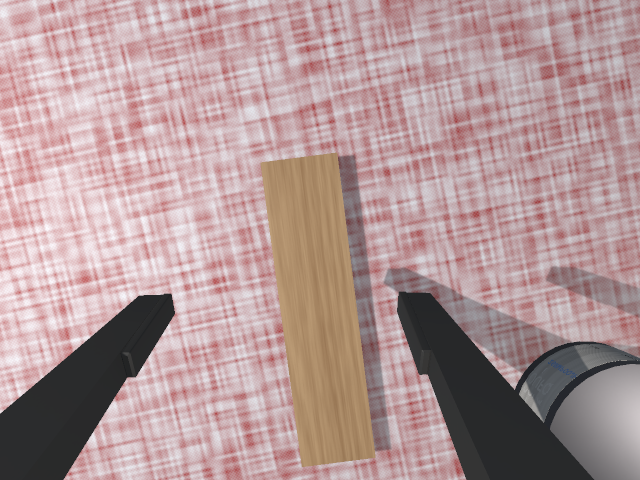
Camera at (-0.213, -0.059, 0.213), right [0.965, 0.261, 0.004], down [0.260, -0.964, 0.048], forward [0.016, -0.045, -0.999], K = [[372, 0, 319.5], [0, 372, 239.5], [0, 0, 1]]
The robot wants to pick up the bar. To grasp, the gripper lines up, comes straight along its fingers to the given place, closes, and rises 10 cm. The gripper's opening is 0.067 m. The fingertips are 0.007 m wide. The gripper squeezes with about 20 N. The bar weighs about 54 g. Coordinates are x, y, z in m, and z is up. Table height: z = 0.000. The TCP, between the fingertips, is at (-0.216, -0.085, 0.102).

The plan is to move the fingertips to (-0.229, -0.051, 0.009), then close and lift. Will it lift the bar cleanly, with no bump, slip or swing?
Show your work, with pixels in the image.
Open fingertips: (232, 200) and (356, 199)
Their height above the table: 0.009 m
Way in: clear.
The fingers overlap it by 0.005 m from their tips.
Width at the pads: 0.042 m
Once gripped, the pads press on it about 10° from head-on.
Weight: about 54 g
Center of mass: (319, 310)
The pads can hold that.
Answer: Yes.

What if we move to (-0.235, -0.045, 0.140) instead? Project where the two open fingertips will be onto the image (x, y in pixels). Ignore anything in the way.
(55, 124) and (403, 121)

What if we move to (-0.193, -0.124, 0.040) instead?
(251, 367) and (393, 365)

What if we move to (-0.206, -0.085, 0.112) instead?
(196, 320) and (440, 318)
